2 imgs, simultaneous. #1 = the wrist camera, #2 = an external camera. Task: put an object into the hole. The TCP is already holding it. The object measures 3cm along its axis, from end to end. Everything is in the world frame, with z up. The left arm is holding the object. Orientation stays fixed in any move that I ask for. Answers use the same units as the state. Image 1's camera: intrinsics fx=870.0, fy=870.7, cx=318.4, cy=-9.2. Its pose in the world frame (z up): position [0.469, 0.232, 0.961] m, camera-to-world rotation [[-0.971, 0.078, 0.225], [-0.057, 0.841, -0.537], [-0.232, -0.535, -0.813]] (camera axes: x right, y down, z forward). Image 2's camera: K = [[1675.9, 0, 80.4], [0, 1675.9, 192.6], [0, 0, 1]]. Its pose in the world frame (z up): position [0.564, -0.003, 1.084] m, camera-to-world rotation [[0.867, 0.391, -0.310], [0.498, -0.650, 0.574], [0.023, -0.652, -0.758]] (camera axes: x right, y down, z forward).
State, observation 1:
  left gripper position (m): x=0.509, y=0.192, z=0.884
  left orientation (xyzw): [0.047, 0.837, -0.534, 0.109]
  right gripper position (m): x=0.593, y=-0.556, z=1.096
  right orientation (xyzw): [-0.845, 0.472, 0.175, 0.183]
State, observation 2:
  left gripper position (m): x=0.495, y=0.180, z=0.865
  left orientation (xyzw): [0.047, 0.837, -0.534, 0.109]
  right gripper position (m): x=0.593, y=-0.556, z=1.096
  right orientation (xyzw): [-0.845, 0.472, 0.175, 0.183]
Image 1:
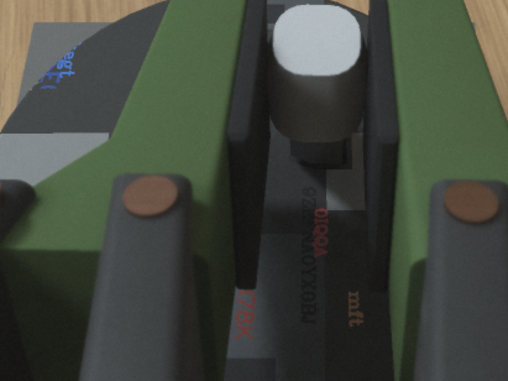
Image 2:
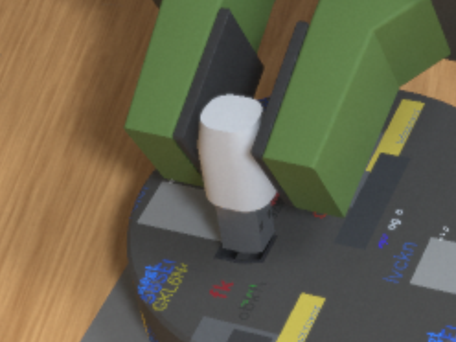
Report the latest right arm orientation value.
[-0.845, 0.472, 0.175, 0.183]
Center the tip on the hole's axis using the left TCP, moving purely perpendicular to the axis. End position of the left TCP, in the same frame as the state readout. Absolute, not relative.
x=0.495, y=0.179, z=0.865
